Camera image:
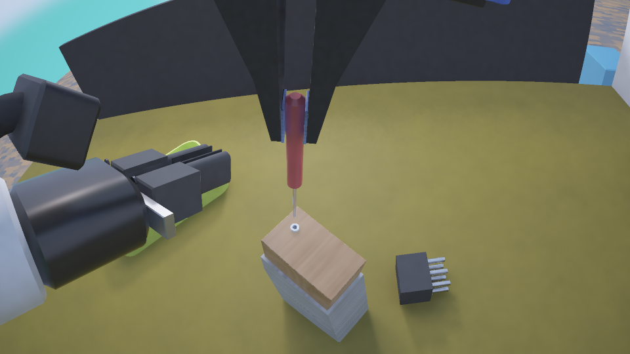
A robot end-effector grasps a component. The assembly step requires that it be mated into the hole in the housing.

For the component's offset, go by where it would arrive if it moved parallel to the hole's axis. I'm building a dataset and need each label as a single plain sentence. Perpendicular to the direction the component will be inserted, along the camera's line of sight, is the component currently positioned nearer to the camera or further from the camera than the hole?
It is positioned further from the camera.
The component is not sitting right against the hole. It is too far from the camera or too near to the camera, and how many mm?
Too far from the camera, by 3.5 mm.
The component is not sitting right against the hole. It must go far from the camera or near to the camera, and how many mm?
Near to the camera, by 3.5 mm.
